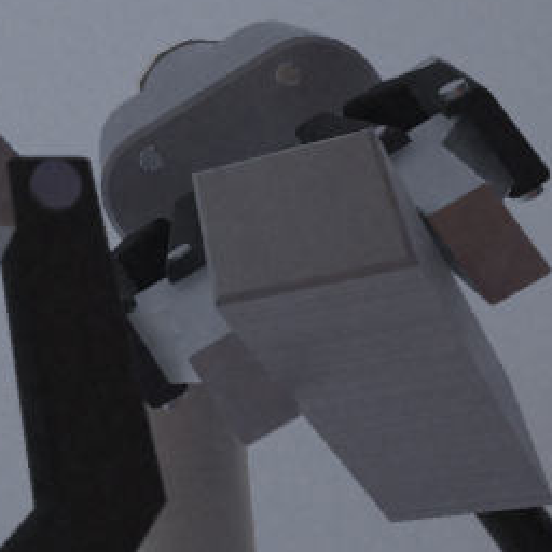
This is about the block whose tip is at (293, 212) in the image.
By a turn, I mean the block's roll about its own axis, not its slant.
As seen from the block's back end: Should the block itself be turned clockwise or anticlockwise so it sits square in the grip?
clockwise

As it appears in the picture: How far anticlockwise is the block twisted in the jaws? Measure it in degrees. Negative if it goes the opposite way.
-19.6

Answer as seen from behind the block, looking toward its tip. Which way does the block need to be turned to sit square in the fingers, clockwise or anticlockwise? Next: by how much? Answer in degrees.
clockwise, 19.6 degrees

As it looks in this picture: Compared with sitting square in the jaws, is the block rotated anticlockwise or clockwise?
clockwise
